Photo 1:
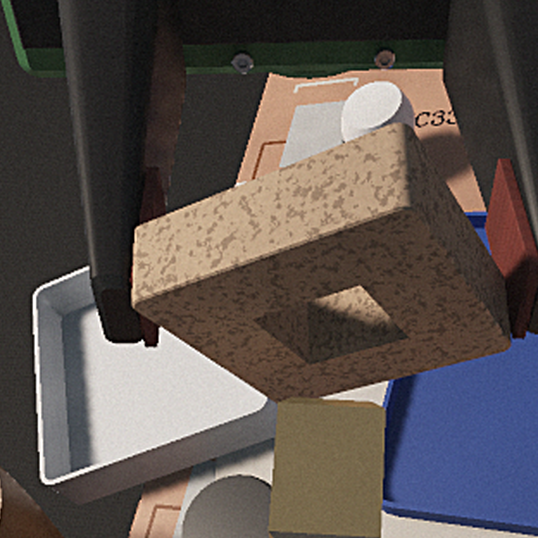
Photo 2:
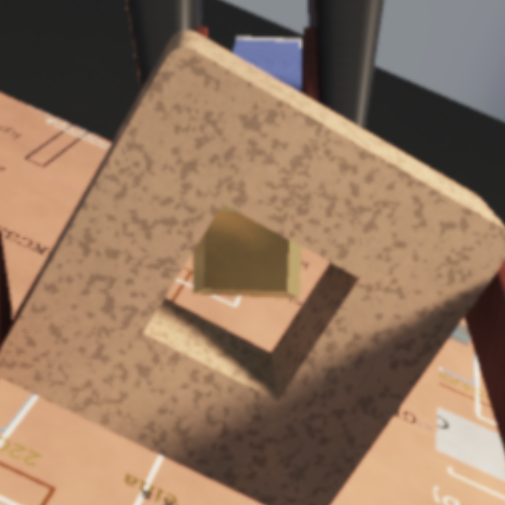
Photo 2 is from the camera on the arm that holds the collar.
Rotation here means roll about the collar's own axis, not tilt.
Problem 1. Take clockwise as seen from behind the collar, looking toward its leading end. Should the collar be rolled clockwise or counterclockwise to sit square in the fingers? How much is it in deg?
Counterclockwise, 29°

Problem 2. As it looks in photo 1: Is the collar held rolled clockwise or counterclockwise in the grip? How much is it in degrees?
Counterclockwise, 29°

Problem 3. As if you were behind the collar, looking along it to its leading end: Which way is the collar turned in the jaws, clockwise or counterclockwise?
Clockwise

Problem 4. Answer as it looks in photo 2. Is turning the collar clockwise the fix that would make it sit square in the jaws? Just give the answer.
No
